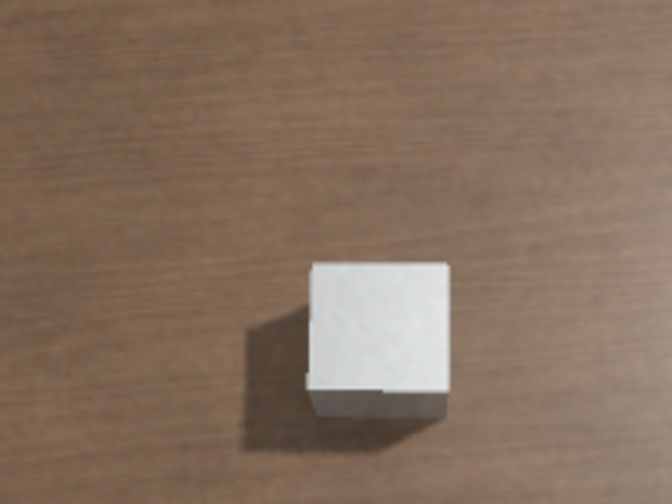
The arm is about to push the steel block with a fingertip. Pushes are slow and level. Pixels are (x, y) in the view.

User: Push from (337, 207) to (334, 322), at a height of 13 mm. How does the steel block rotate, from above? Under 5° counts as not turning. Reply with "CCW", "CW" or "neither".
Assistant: CCW
